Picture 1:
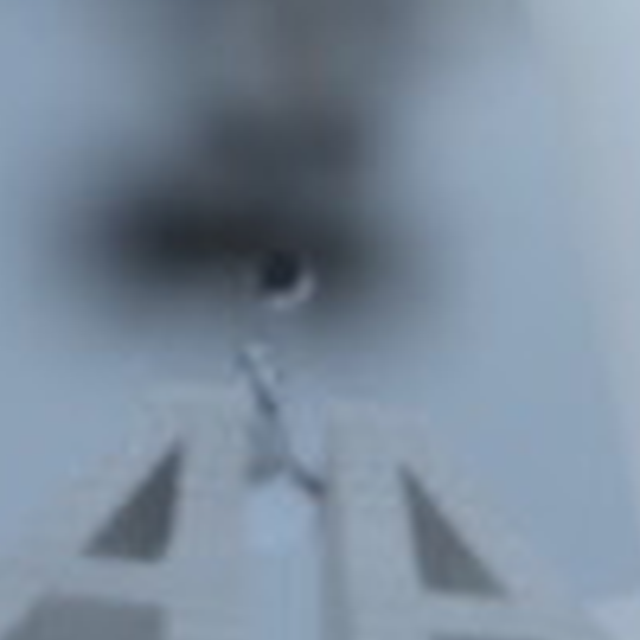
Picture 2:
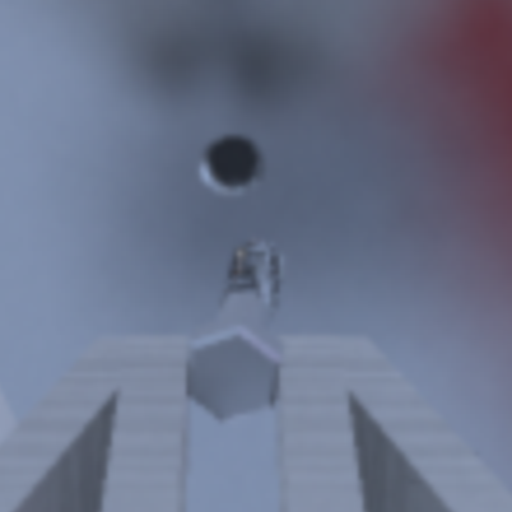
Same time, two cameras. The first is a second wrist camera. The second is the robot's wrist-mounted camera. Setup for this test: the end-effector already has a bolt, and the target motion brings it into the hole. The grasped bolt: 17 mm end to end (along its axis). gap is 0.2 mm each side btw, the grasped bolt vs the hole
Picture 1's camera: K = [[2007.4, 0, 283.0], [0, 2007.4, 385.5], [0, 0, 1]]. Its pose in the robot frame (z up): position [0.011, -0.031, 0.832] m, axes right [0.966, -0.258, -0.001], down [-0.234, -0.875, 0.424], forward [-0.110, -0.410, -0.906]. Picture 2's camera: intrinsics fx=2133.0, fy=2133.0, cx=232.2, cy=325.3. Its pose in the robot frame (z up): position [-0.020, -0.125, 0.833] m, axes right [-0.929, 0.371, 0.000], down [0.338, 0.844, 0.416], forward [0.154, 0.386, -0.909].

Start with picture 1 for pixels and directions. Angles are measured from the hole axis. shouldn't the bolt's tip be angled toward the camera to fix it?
no

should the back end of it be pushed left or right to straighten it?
left

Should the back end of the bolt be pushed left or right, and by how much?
Left, 5°

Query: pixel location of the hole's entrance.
(280, 278)

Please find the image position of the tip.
(257, 366)

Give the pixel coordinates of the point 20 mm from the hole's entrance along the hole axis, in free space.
(280, 404)

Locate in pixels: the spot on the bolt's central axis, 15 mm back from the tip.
(275, 497)

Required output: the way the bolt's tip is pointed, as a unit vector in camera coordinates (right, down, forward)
[-0.08, -0.48, 0.87]

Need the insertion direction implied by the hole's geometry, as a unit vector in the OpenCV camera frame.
[0.00, -0.42, 0.91]

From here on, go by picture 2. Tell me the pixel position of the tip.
(257, 263)

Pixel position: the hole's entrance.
(232, 165)

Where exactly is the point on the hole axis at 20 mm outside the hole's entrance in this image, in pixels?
(232, 291)

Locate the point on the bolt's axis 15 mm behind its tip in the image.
(235, 362)

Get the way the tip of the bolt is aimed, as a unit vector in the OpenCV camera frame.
[0.09, -0.36, 0.93]

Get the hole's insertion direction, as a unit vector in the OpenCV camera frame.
[0.00, -0.42, 0.91]

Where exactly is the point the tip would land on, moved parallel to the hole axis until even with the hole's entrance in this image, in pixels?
(255, 168)

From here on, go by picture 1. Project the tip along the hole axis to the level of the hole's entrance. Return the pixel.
(260, 272)
